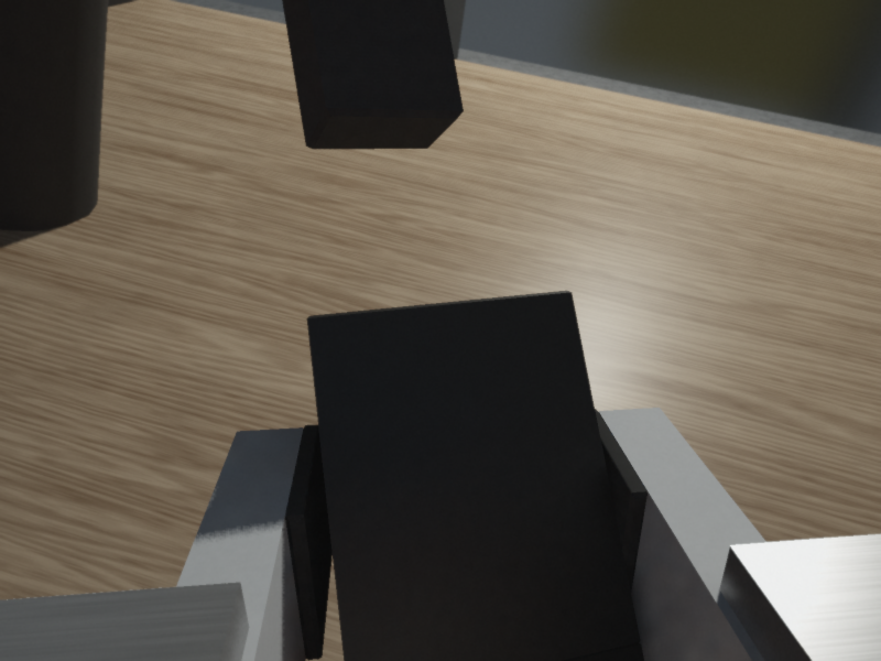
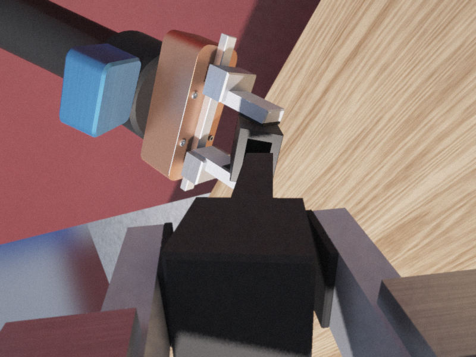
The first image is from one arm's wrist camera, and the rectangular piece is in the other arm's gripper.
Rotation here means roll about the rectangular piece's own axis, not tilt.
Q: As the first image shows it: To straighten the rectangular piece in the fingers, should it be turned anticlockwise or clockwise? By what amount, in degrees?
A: 1 deg clockwise
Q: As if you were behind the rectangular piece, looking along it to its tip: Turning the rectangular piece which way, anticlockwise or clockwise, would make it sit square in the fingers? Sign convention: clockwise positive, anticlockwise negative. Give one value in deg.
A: -1
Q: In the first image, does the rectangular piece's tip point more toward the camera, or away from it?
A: Toward
